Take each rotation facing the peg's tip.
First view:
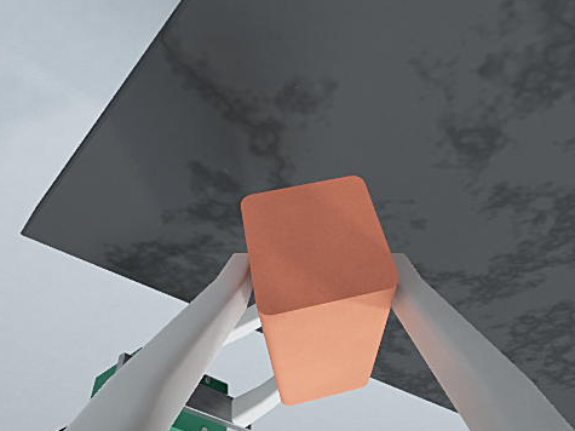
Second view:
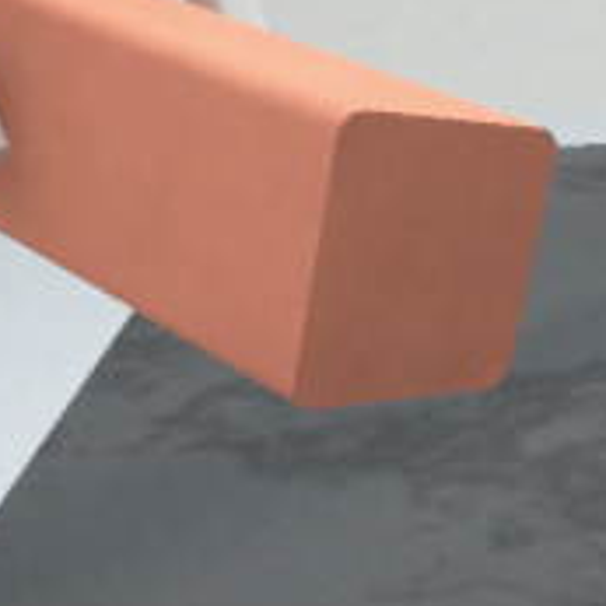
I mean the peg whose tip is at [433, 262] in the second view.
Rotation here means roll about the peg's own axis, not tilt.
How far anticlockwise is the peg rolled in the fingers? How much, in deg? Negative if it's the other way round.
-13

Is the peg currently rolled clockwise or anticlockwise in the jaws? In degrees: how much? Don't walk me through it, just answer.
13 degrees clockwise
